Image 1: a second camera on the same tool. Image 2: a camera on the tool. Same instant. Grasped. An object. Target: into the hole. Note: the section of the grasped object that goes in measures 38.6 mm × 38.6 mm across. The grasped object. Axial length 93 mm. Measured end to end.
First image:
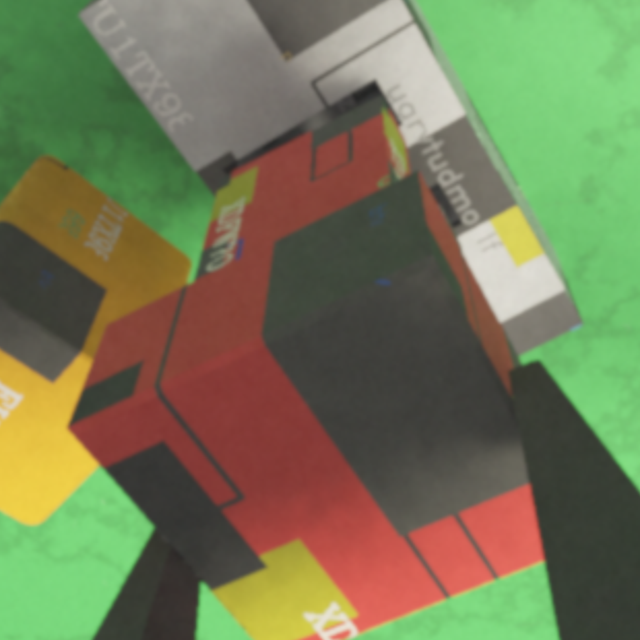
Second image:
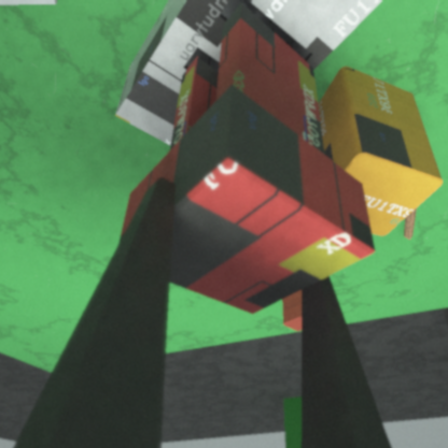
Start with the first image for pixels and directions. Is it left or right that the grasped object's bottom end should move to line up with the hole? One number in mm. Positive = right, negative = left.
0
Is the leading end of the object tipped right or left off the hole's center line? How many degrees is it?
0°
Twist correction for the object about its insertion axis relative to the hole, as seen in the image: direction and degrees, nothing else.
counterclockwise 3°
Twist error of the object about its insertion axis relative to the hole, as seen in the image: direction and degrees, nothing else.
clockwise 3°
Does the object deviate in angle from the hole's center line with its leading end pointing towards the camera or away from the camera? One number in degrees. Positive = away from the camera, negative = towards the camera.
0
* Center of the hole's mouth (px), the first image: [345, 196]
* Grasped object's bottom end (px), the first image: [344, 211]
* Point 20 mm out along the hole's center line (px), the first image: [345, 235]
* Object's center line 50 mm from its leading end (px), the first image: [344, 330]
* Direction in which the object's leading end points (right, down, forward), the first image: [-0.05, -0.53, 0.85]
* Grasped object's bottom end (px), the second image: [247, 71]
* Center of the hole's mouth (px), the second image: [247, 61]
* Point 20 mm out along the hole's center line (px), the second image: [246, 89]
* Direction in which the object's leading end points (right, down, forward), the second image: [-0.01, -0.83, 0.56]
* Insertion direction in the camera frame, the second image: [-0.01, -0.83, 0.56]
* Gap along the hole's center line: 8 mm
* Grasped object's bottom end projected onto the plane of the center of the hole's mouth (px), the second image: [247, 61]
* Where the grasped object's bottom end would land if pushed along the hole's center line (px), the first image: [344, 197]
